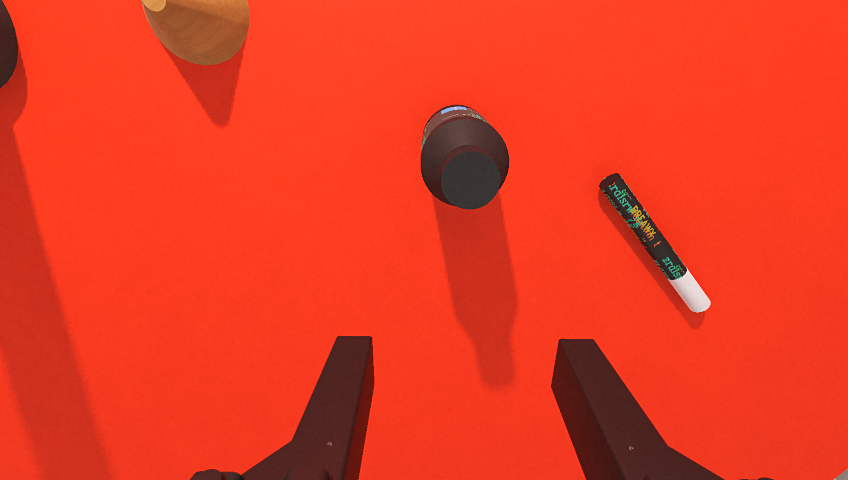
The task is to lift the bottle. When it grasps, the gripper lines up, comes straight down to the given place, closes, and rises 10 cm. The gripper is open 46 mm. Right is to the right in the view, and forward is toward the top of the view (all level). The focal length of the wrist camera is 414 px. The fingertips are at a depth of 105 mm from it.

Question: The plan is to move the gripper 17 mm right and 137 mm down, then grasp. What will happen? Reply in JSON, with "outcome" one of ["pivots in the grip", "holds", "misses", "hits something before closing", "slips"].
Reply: {"outcome": "hits something before closing"}
